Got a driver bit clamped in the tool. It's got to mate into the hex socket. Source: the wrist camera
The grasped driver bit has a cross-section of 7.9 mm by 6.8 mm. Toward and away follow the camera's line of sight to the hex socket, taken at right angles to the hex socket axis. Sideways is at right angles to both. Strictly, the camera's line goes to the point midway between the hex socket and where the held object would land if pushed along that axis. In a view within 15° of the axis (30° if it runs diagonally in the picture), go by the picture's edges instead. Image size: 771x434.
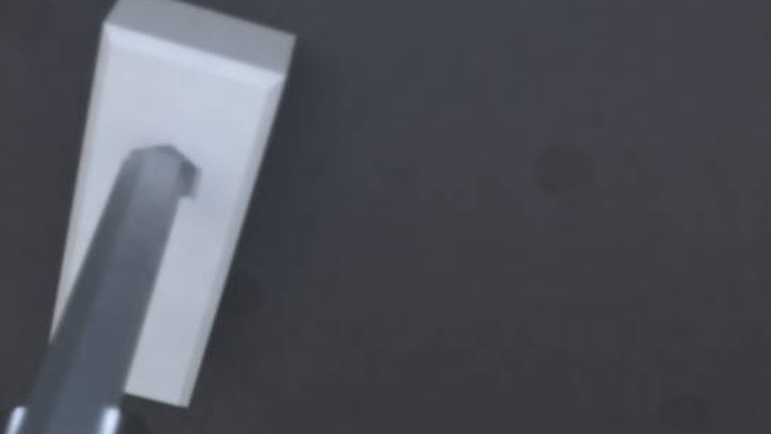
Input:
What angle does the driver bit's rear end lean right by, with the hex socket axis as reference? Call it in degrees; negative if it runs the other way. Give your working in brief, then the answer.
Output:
Tip at (154, 171)
30 mm back along its center line: (91, 354)
If it were straight, that would be at (81, 348)
The difference has a component of 11.9 px right
At about 10.9 px/mm, that's 11.9 / 10.9 = 1.1 mm
Its rear end leans asin(1.1 / 30) = 2° that way, so its tip points left
Answer: 2
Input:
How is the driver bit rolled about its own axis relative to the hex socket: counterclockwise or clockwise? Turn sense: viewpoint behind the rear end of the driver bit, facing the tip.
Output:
Counterclockwise
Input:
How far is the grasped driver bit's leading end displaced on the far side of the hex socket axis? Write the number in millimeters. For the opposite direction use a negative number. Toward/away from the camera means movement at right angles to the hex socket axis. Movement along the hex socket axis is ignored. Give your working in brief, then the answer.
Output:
Tip at (154, 171), hex socket at (162, 178)
Gap along the axis ≈ 1.1 mm
Pushed straight in, it lands at (156, 166)
Its miss has a component of 8.8 px towards the camera
Scale that way ≈ 6.67 px/mm
Offset = 8.8 / 6.67 = 1.3 mm
Answer: -1.3
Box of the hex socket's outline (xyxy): [130, 150, 194, 204]
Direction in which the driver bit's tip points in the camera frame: [0.03, -0.56, 0.83]
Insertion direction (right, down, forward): [0.06, -0.54, 0.84]
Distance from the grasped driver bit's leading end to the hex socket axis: 1.7 mm
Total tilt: 2°
